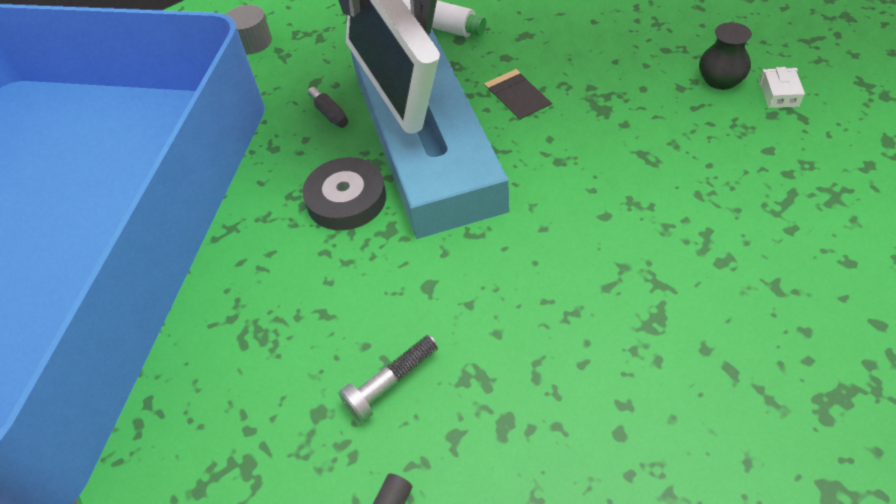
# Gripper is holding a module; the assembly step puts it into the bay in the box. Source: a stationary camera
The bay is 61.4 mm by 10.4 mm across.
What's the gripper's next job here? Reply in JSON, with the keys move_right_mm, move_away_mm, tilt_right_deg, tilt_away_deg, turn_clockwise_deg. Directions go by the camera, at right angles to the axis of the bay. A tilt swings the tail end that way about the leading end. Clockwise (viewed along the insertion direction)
{"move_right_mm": 14.9, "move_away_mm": -2.6, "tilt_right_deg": -12, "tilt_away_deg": 14, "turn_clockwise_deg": 15}
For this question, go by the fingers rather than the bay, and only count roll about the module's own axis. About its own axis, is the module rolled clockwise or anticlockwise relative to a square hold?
clockwise
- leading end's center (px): [383, 82]
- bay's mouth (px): [420, 113]
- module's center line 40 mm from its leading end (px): [392, 21]
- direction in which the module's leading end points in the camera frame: [-0.17, 0.43, 0.89]
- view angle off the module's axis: 38°
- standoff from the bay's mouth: 20 mm
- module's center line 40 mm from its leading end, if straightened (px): [369, 7]
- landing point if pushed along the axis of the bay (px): [389, 115]
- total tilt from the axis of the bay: 19°
